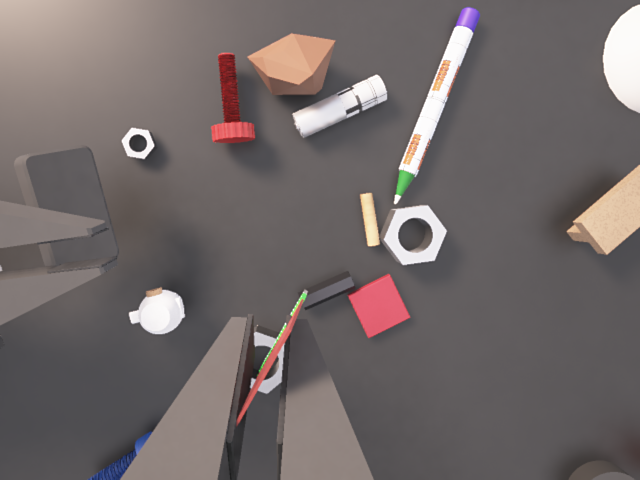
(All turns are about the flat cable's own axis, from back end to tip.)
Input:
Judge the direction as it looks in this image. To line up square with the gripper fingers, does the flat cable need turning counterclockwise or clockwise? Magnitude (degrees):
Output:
Counterclockwise, 28°
